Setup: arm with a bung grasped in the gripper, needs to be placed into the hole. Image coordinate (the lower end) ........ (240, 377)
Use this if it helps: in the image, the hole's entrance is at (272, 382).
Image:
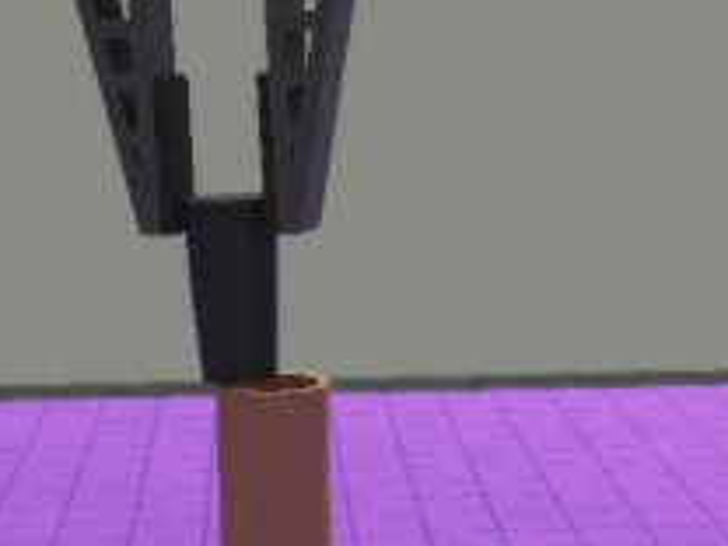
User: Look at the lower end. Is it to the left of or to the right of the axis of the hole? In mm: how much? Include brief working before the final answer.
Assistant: Lower end at (240, 377), hole at (272, 382)
Gap along the axis ≈ 0.4 mm
Pushed straight in, it lands at (240, 380)
Its miss has a component of 32.4 px to the left
Scale that way ≈ 5.93 px/mm
Offset = 32.4 / 5.93 = 5.5 mm
=> left, 5.5 mm
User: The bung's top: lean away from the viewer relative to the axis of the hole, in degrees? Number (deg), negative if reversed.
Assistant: 1
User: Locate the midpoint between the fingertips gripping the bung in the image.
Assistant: (230, 231)
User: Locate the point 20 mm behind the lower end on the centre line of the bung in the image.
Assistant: (233, 260)
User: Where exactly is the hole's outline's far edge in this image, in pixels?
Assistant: (272, 374)
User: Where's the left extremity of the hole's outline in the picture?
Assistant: (226, 383)
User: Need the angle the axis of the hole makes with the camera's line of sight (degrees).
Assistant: 79°
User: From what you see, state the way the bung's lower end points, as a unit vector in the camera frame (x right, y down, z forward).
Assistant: [0.05, 0.99, 0.16]
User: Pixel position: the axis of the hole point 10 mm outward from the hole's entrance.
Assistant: (271, 324)
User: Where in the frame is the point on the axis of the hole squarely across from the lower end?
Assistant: (272, 380)
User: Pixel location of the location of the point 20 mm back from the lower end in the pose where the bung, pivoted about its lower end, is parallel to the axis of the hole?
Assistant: (237, 260)
